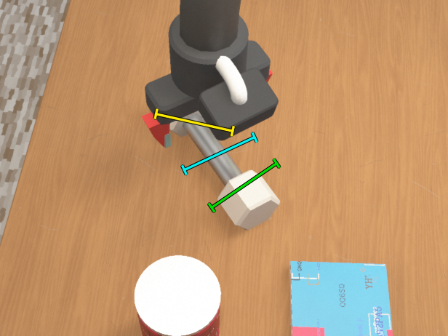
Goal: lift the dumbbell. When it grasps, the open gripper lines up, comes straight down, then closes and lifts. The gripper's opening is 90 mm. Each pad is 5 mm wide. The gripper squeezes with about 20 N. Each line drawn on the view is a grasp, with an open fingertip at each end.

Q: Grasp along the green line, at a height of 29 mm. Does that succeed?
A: No
